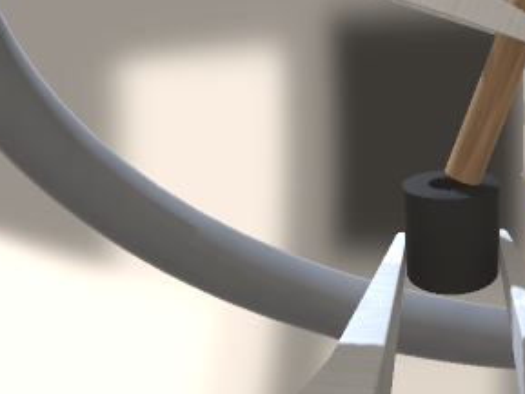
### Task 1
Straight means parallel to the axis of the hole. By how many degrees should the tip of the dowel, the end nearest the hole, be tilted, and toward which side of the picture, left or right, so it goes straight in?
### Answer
22° to the right
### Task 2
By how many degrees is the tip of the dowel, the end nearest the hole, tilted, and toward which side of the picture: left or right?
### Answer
22° to the left
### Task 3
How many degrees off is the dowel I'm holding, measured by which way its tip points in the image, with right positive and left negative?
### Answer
-22°
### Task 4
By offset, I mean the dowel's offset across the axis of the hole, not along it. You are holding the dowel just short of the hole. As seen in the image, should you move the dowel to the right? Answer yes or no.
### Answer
No
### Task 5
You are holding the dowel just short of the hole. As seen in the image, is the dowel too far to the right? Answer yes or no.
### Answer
Yes
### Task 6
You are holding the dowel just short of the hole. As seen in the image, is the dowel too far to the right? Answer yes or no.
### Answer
Yes
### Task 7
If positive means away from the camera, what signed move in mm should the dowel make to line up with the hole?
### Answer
+2 mm
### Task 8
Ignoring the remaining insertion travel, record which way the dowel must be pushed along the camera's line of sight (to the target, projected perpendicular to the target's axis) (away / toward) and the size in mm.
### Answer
Away, 2 mm
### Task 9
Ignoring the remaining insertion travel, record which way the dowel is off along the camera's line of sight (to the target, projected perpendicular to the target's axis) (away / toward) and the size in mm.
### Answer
Toward, 2 mm
